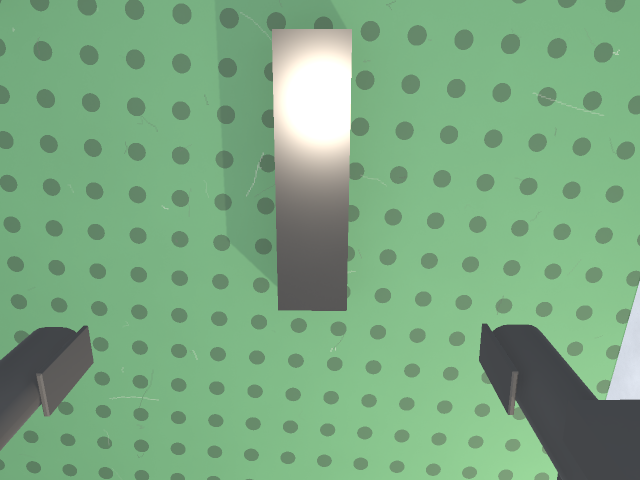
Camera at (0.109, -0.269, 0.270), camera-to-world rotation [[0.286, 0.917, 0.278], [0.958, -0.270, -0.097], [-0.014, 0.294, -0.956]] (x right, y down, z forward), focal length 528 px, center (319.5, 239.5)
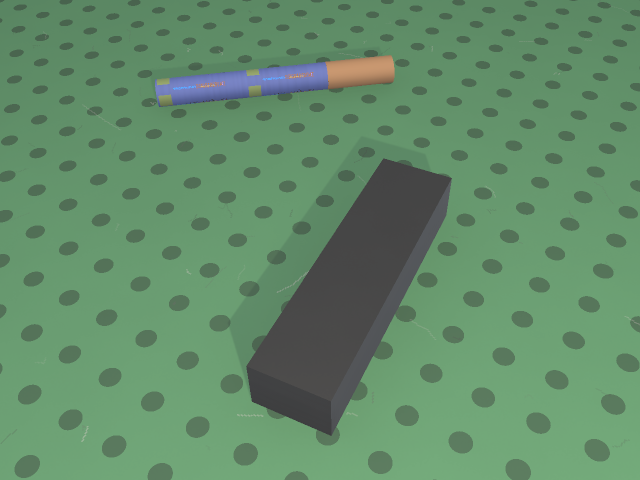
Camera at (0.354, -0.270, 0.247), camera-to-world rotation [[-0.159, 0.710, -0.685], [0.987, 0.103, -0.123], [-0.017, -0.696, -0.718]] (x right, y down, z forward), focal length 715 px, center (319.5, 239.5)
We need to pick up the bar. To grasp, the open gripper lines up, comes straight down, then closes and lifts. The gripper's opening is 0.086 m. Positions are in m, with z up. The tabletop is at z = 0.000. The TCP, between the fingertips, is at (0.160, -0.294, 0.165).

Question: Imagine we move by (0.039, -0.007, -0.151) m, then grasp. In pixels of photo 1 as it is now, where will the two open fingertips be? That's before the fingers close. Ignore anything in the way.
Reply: (234, 271) and (401, 270)

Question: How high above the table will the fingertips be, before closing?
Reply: 0.014 m

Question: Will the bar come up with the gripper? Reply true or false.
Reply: true
